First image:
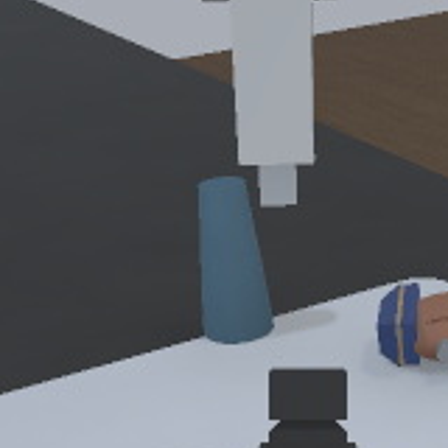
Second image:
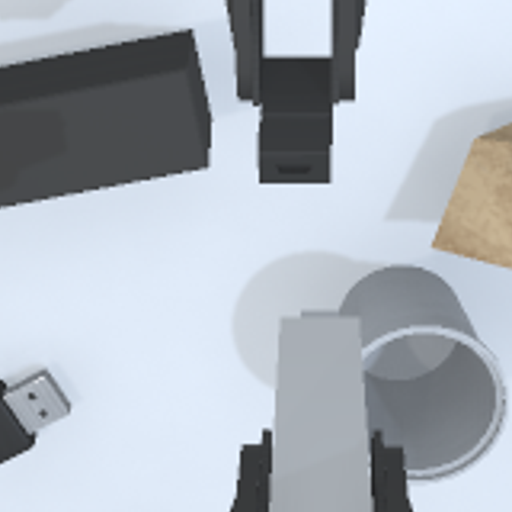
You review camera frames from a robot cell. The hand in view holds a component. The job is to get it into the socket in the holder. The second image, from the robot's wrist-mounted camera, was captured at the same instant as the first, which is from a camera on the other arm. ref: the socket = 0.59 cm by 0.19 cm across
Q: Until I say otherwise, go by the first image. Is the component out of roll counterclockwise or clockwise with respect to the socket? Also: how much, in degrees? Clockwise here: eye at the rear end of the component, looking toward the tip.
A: Unclear from this view: somewhere between 7.0° clockwise and 22.0° counterclockwise. I'd look again from closer, or from another side.
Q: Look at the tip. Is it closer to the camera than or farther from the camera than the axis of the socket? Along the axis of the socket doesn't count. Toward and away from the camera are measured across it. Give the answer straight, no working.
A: farther
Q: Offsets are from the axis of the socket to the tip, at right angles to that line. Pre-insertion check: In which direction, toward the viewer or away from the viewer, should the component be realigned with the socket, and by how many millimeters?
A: Toward the viewer, 4 mm
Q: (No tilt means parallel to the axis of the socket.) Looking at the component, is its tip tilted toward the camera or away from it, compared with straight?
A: away
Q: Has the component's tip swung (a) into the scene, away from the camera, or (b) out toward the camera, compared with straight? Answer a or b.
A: a
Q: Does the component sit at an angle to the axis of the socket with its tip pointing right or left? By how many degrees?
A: 2.1° right
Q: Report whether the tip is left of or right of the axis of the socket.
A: left
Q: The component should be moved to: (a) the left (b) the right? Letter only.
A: b
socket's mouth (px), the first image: (308, 369)
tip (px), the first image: (279, 204)
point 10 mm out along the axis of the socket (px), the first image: (308, 301)
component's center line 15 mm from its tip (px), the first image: (275, 104)
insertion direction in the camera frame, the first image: [0.00, 1.00, -0.08]
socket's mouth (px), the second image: (294, 169)
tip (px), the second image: (319, 314)
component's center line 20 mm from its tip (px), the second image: (320, 405)
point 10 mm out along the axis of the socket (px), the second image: (291, 217)
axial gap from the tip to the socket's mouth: 25 mm
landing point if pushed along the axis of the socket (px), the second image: (323, 188)
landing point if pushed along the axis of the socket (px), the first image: (278, 370)
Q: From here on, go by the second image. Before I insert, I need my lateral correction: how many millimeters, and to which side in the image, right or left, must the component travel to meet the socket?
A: 5 mm, left
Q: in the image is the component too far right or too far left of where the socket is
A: too far right
